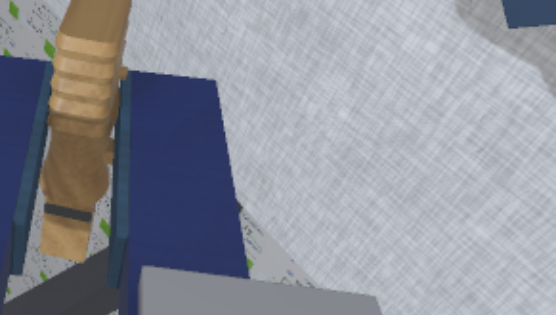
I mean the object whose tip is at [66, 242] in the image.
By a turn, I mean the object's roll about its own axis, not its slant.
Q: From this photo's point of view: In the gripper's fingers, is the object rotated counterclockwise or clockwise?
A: Clockwise
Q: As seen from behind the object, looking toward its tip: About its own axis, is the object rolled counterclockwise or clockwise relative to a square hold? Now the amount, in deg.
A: 6 deg clockwise
